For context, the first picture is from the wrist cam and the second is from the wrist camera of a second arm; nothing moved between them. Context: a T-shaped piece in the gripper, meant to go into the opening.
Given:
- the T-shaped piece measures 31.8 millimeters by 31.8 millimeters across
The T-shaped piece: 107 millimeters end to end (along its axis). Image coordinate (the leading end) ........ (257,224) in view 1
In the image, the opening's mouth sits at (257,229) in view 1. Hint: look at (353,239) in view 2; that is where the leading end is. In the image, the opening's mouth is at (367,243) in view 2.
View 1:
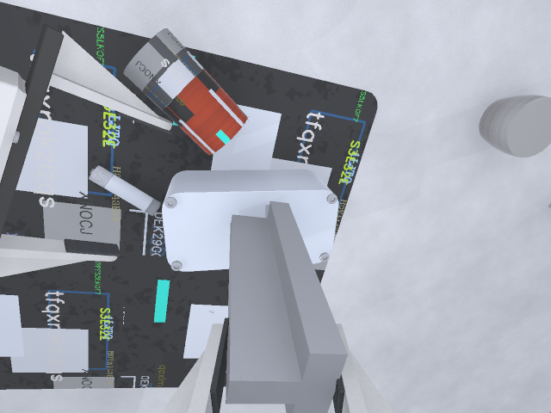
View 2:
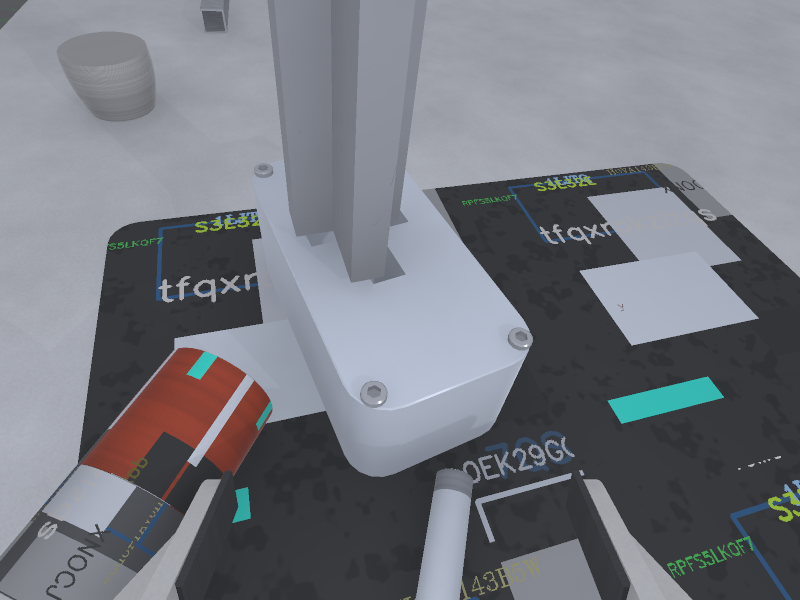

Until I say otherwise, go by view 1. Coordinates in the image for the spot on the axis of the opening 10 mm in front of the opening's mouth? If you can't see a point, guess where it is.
(259,237)

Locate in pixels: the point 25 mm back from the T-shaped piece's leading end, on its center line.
(261,246)

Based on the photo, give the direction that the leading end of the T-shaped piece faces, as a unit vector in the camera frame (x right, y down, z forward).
[-0.12, -0.40, 0.91]

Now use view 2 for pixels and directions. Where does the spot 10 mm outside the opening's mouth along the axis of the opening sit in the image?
(368,217)

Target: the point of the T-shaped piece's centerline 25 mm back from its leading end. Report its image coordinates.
(355,171)

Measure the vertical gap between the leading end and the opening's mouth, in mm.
3

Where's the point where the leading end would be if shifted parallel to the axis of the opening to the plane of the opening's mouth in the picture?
(352,247)

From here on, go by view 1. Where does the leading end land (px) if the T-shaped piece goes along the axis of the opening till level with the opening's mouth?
(257,222)

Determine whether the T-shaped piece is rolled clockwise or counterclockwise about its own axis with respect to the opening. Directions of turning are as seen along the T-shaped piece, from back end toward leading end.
clockwise

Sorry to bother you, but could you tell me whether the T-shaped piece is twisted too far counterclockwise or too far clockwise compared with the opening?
Clockwise

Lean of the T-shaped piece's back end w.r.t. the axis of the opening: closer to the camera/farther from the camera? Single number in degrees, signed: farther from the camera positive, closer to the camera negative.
-1

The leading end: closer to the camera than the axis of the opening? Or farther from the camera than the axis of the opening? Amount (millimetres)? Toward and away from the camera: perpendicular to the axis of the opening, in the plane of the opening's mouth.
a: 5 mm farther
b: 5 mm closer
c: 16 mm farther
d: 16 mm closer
b

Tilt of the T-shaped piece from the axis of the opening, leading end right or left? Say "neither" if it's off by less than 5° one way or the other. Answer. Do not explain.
neither

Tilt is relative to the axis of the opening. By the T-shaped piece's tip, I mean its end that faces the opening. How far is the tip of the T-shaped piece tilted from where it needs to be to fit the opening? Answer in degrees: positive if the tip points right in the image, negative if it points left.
+3°

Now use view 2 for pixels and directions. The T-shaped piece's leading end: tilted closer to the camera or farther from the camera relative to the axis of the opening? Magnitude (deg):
3° farther

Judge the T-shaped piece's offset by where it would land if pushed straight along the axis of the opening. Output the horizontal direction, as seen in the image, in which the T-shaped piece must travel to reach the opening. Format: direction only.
right

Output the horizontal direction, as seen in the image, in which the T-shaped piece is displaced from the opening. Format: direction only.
left
